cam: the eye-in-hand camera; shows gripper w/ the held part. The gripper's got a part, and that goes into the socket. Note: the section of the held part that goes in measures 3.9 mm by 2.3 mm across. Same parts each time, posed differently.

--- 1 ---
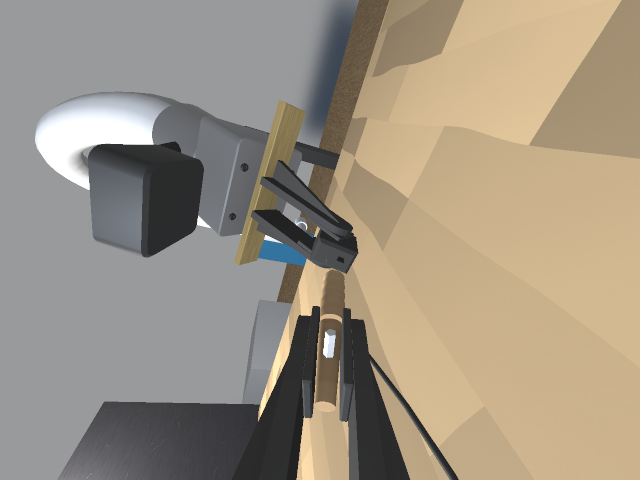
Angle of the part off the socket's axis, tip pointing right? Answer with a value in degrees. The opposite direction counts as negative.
0
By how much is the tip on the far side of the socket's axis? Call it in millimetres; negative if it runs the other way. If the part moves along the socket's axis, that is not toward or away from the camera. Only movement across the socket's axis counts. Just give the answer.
+0.8
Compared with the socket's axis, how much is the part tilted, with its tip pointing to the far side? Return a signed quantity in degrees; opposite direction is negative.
+6
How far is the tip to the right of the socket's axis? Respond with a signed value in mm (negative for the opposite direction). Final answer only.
-3.2
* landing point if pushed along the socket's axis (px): (335, 260)
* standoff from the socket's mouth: 10.9 mm

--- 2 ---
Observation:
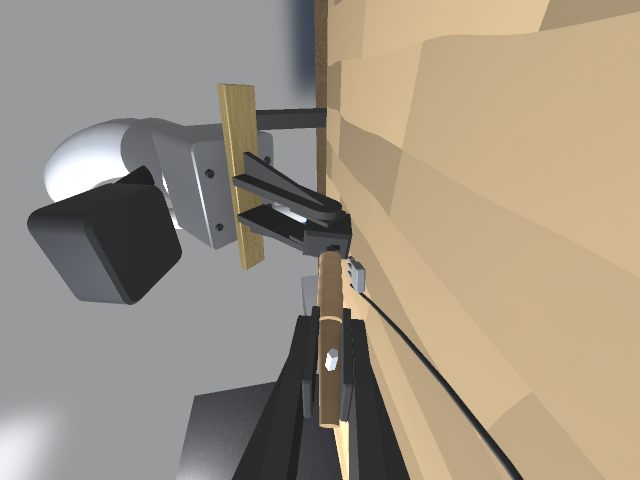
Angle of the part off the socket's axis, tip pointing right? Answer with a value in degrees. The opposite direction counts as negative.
-1
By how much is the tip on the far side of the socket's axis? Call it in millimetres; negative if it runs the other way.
-0.3
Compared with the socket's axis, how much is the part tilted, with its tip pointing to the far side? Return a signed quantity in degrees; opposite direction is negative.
-4
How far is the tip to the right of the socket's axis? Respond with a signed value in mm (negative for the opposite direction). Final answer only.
-2.4
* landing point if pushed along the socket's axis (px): (330, 246)
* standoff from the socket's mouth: 0.5 mm

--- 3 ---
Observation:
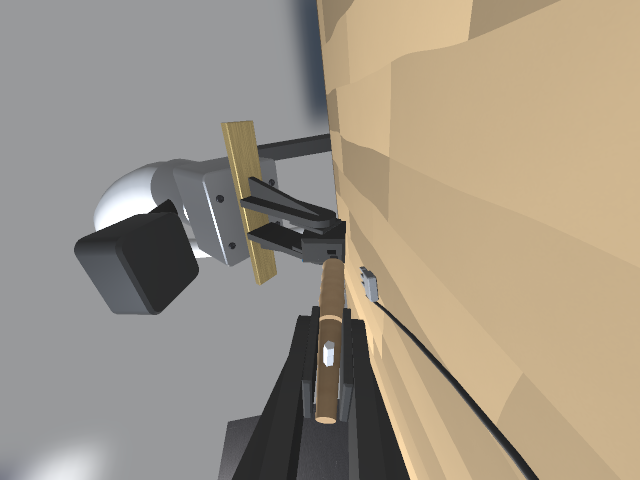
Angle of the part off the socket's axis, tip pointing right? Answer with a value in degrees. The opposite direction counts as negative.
-1
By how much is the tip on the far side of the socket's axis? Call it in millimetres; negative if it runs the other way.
-1.2
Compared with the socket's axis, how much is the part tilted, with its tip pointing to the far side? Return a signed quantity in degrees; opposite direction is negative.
-1
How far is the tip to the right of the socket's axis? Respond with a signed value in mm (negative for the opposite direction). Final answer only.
+1.5
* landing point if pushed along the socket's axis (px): (334, 250)
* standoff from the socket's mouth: 5.7 mm

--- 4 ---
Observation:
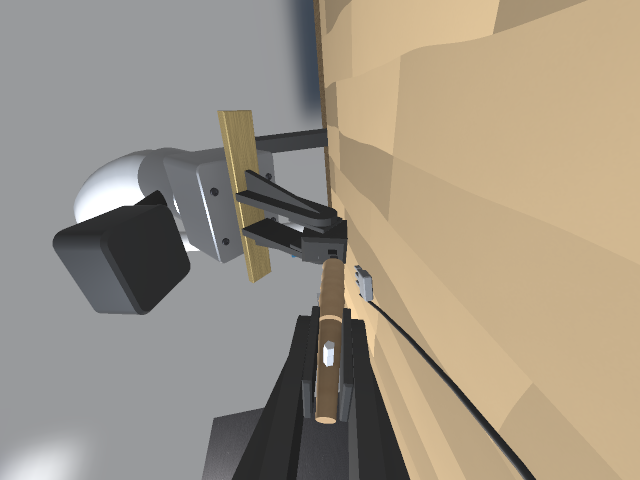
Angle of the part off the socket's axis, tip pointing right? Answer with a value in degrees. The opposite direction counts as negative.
0
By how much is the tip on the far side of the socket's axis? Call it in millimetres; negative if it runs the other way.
+1.2
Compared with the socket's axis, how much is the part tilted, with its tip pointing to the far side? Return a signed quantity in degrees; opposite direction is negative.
0
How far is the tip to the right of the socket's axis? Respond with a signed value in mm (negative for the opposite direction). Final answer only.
+0.8
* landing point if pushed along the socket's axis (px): (334, 254)
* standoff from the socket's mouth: 2.1 mm

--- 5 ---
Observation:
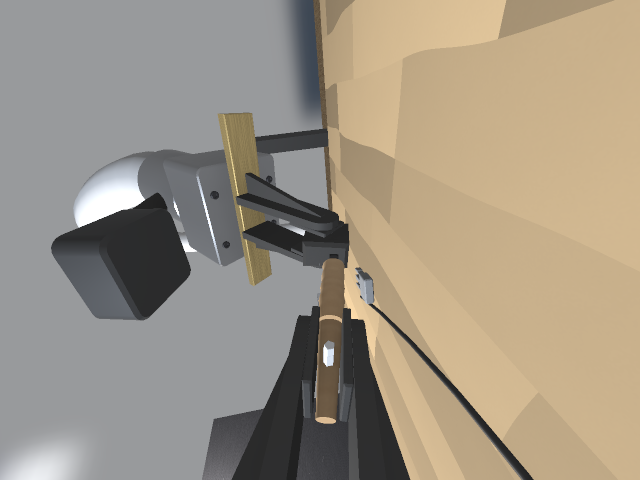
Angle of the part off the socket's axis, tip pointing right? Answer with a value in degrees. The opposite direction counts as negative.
0
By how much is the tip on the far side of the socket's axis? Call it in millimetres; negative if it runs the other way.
0.0
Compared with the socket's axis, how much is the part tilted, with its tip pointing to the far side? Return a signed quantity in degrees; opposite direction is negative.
0
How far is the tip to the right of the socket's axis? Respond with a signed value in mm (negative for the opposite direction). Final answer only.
0.0
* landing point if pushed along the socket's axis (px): (334, 256)
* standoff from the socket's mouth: 0.2 mm

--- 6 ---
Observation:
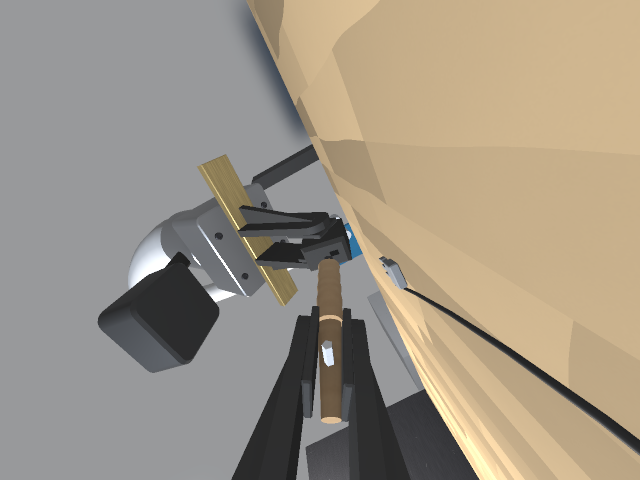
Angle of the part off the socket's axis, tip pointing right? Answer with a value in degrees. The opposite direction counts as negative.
0
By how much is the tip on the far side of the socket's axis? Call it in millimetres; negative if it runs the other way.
+1.0
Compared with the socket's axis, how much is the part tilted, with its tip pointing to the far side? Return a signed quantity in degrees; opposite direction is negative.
-1
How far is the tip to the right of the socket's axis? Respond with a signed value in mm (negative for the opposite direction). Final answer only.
-2.8
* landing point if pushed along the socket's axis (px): (328, 254)
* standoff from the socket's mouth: 2.1 mm

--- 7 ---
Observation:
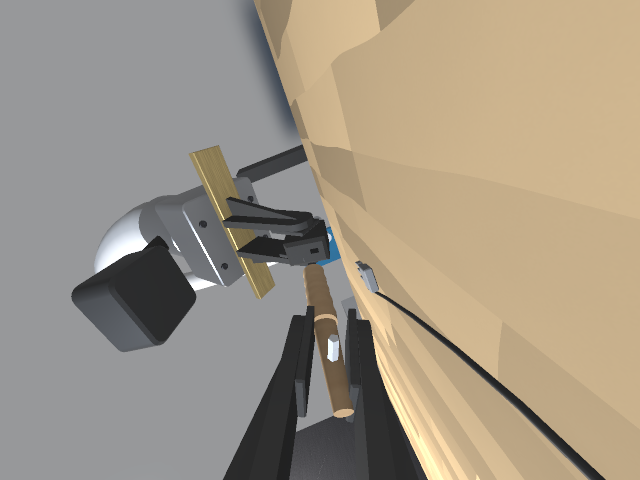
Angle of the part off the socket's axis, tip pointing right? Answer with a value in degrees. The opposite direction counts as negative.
-8
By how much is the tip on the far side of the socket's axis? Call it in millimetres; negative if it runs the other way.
+1.3
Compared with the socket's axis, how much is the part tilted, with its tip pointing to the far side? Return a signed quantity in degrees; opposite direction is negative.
+4
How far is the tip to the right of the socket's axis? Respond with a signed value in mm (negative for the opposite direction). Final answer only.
-1.1
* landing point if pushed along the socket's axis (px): (312, 252)
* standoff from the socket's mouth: 10.4 mm

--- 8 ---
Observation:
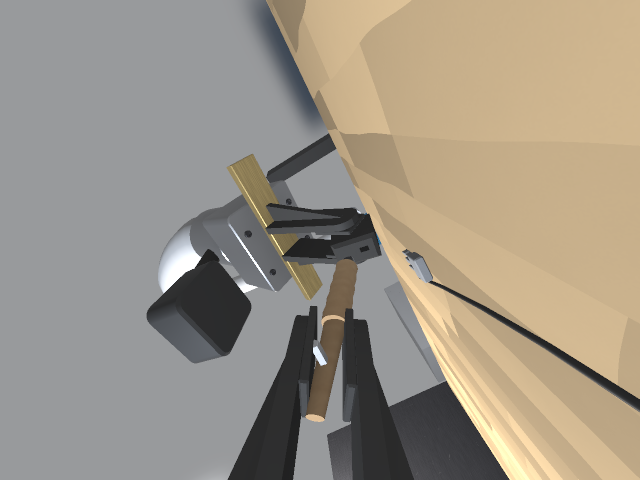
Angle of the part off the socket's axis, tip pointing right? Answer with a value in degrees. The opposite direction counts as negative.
+8
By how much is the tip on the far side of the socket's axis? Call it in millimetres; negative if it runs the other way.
+0.1
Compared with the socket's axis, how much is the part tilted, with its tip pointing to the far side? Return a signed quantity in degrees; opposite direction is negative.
+2
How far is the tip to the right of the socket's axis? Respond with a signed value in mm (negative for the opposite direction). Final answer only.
-7.8
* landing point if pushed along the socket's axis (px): (348, 250)
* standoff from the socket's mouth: 6.0 mm
